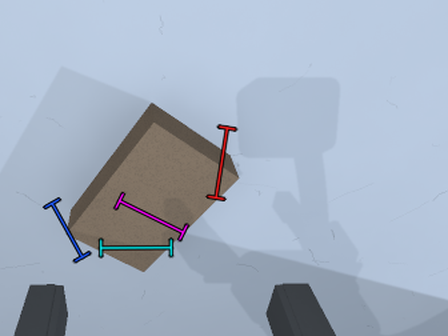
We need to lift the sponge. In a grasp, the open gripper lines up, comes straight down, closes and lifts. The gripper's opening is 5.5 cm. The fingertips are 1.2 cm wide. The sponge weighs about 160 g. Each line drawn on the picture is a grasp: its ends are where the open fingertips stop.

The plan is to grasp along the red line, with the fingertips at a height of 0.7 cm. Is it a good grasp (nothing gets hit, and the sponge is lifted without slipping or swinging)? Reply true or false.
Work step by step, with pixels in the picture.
Open fingertips: [227, 128] and [216, 197]
Way in: clear.
The fingers overlap it by 2.2 cm from their tips.
They meet a corner or a slope.
That's too steep for friction to hold.
Answer: false
